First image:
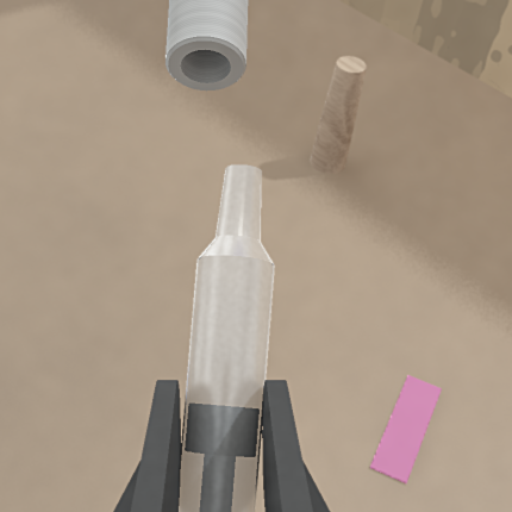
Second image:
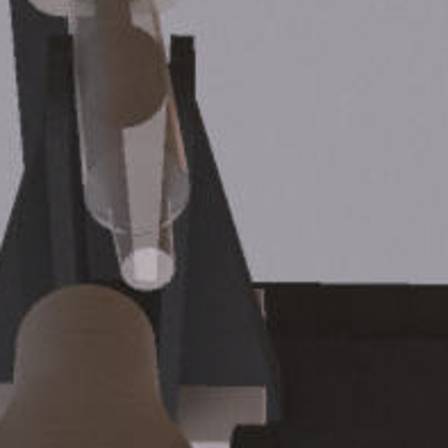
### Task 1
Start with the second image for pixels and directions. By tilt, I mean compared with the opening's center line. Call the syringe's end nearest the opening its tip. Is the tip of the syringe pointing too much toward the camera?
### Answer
No
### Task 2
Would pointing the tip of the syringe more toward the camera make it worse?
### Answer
No
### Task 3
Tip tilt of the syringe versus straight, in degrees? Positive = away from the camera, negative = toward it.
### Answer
+15.4°
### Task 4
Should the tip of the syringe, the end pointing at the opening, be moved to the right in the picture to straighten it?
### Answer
No
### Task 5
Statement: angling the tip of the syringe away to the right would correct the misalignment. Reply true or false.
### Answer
false
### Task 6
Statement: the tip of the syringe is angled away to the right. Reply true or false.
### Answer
true
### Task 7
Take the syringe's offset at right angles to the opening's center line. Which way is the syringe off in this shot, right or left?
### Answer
It's off to the right.
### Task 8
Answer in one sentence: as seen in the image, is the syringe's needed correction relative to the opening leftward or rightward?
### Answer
Its needed correction is leftward.
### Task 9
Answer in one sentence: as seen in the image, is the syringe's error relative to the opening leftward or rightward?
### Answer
Its error is rightward.
